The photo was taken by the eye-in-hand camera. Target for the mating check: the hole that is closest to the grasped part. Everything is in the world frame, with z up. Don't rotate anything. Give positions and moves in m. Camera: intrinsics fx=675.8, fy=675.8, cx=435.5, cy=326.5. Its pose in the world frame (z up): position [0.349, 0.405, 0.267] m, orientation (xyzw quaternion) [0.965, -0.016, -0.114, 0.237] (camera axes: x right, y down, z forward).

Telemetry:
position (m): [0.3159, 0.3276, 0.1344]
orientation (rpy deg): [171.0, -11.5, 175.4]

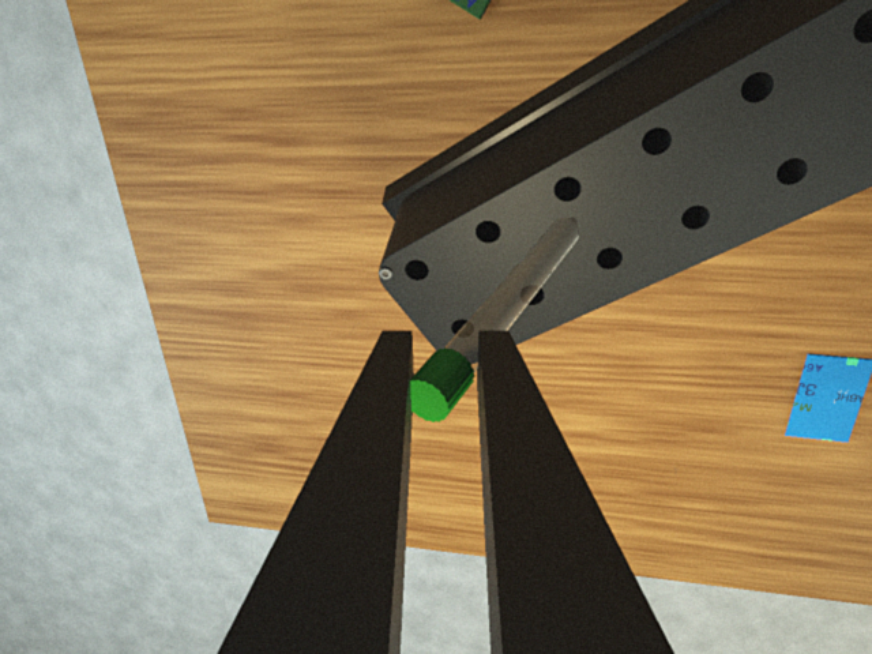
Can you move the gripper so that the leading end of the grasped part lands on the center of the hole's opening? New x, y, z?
[0.3125, 0.3282, 0.1013]
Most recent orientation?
[171.0, -11.5, 175.4]
